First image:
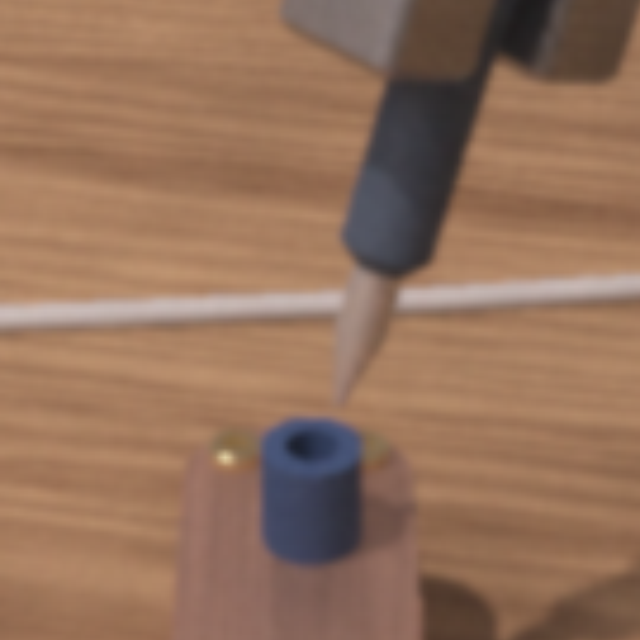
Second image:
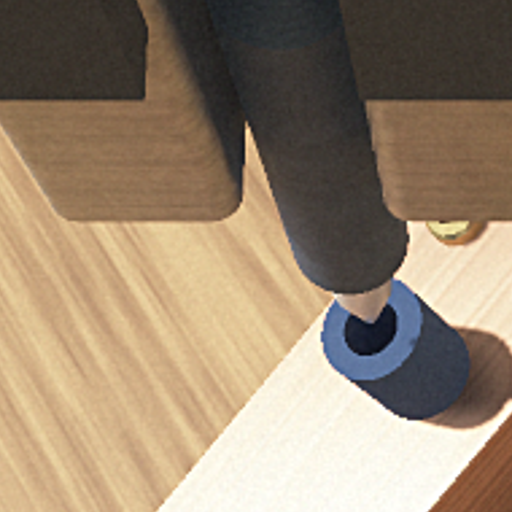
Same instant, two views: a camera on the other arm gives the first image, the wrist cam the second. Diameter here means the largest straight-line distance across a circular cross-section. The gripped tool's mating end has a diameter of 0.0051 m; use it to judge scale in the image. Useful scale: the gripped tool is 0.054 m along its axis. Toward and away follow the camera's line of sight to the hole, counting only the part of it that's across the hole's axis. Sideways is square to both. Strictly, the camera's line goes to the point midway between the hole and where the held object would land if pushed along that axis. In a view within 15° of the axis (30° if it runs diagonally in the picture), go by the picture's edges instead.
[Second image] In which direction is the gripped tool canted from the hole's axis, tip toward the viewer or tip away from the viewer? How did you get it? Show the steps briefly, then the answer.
Tip at (371, 319)
30 mm back along its center line: (328, 157)
If it were straight, that would be at (185, 162)
The difference has a component of 90.4 px toward the viewer
At about 11.12 px/mm, that's 90.4 / 11.12 = 8.1 mm
Its back end leans asin(8.1 / 30) = 16° that way, so its tip points away from the viewer
Final answer: Away
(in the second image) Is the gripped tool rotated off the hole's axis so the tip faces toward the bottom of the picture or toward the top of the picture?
Down
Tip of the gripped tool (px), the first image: (338, 405)
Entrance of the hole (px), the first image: (311, 445)
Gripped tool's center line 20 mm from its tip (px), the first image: (396, 215)
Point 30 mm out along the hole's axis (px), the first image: (312, 178)
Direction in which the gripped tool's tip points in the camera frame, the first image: [-0.28, 0.88, 0.37]
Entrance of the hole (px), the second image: (370, 327)
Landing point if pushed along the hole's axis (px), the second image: (393, 338)
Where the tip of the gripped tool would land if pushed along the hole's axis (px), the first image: (338, 442)
